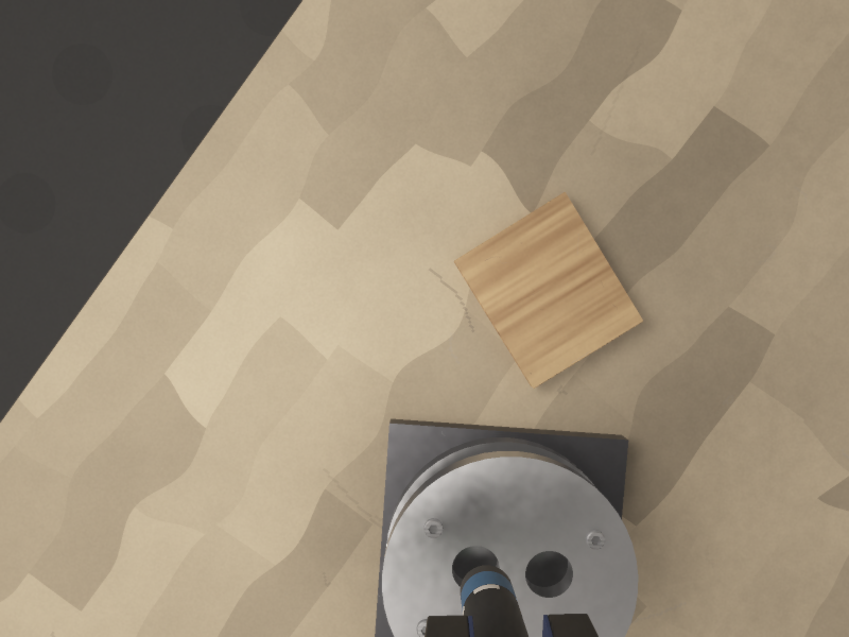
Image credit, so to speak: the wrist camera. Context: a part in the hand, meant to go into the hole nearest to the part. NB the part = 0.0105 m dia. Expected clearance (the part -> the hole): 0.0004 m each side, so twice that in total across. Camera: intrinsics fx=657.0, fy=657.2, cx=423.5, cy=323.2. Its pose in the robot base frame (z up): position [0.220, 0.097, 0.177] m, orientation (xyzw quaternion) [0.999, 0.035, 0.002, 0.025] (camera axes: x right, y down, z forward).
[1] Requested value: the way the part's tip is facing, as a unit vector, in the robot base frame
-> [0.00, -0.02, -1.00]
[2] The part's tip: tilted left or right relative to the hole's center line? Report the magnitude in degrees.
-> 0°
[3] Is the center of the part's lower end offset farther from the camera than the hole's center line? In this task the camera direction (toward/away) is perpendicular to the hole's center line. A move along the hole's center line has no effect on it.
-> No
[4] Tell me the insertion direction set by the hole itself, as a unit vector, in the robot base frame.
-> [0.00, 0.00, -1.00]
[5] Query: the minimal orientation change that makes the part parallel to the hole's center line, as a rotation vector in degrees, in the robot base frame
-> [1, 0, 0]
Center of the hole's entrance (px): (475, 569)
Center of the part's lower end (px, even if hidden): (486, 590)
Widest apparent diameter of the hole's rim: 48 px
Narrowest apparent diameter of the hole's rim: 47 px
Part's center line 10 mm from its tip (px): (491, 614)
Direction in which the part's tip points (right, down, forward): [0.00, -0.03, 1.00]
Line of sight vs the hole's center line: 24°
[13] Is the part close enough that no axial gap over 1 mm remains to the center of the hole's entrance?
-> No
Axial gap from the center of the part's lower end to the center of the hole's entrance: 23.0 mm
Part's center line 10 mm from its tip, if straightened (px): (491, 615)
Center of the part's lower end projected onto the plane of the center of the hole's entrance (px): (476, 545)
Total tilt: 1°
